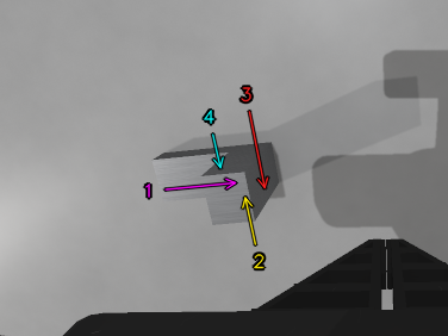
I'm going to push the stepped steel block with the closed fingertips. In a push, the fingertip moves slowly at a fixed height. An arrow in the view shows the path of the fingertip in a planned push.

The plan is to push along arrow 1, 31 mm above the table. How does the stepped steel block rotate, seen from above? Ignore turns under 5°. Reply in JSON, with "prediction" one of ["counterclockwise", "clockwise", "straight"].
{"prediction": "straight"}
